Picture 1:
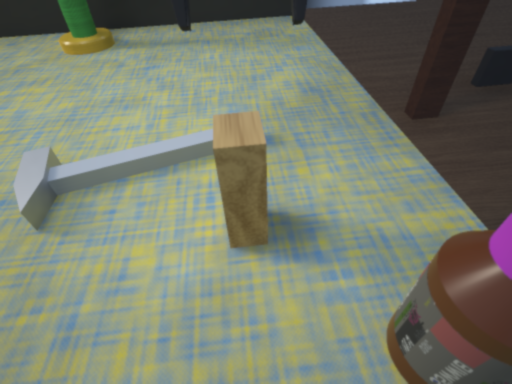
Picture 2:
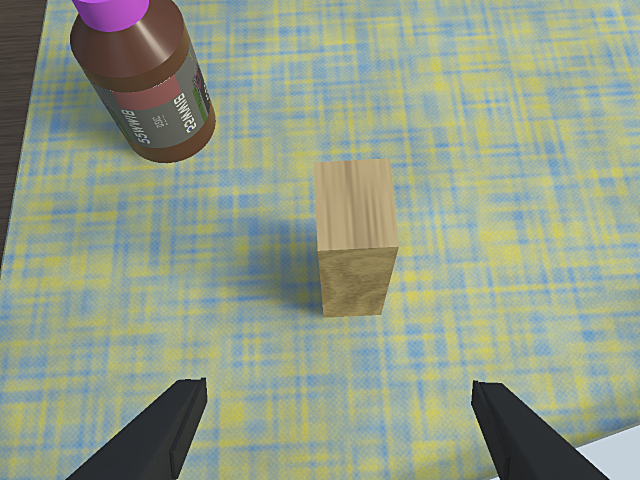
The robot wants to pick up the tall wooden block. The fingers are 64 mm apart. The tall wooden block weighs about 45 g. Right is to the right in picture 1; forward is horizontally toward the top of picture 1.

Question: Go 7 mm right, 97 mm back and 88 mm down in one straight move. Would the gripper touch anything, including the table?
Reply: No
